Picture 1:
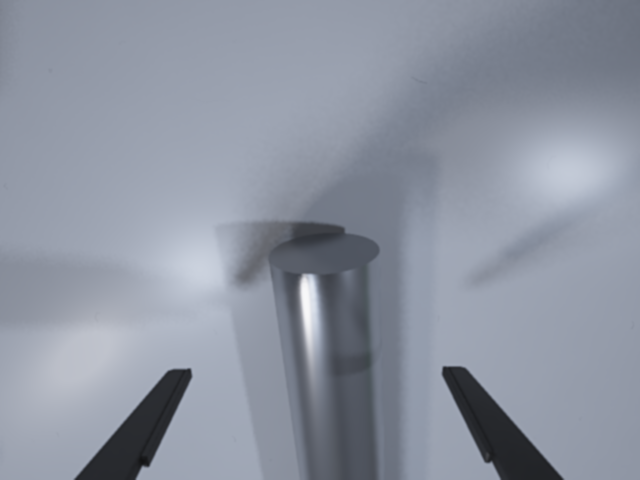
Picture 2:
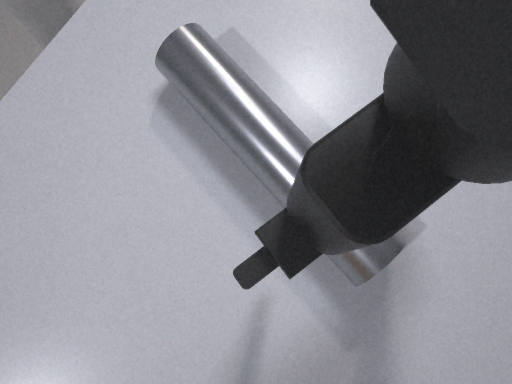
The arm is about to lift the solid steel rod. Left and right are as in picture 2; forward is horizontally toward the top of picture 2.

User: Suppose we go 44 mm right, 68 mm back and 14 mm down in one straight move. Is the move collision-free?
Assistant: Yes
